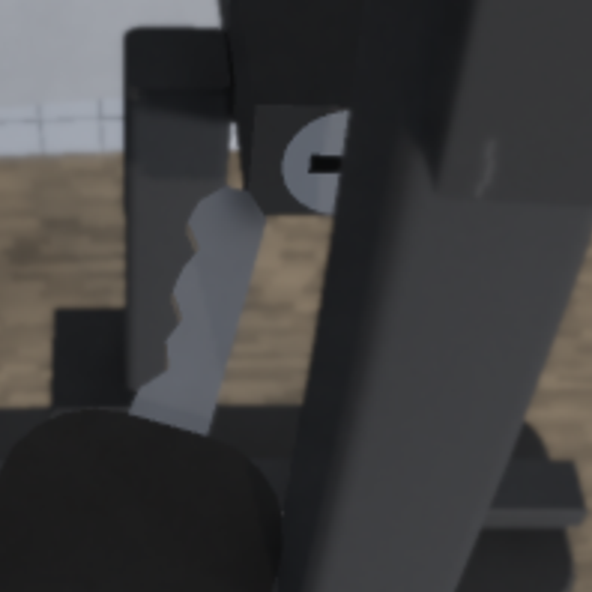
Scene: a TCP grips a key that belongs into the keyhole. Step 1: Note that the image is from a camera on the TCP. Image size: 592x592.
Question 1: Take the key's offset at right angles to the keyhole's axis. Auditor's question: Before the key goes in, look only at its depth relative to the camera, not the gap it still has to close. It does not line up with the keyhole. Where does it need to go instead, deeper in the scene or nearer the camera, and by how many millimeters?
Nearer the camera, 0.9 mm
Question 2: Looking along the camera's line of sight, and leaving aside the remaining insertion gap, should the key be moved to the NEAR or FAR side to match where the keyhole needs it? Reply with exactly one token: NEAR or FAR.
NEAR
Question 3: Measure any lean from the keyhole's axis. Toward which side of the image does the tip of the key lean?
Right
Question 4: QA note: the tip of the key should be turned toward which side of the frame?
Left
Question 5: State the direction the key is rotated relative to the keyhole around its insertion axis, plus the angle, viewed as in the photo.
clockwise, 6°
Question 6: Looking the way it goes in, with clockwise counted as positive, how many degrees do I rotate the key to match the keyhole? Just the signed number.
-6
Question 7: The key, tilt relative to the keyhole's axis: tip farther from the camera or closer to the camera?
closer
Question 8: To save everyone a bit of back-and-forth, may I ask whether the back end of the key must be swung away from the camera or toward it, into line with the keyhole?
Toward
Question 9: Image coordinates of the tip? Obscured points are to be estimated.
(236, 193)
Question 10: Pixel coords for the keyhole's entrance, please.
(348, 164)
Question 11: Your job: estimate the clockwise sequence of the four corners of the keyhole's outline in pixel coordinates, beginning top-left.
(310, 154), (388, 156), (385, 174), (308, 172)
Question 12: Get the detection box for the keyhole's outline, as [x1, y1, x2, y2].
[308, 154, 388, 174]
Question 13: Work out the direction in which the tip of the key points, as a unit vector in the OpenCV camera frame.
[0.27, -0.89, 0.36]
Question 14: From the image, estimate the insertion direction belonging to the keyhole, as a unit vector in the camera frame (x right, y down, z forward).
[-0.01, -0.83, 0.56]
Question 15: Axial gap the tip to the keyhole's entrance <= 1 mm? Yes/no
yes
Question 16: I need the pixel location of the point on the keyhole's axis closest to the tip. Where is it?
(349, 168)
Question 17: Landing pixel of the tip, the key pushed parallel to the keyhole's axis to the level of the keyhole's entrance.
(235, 189)
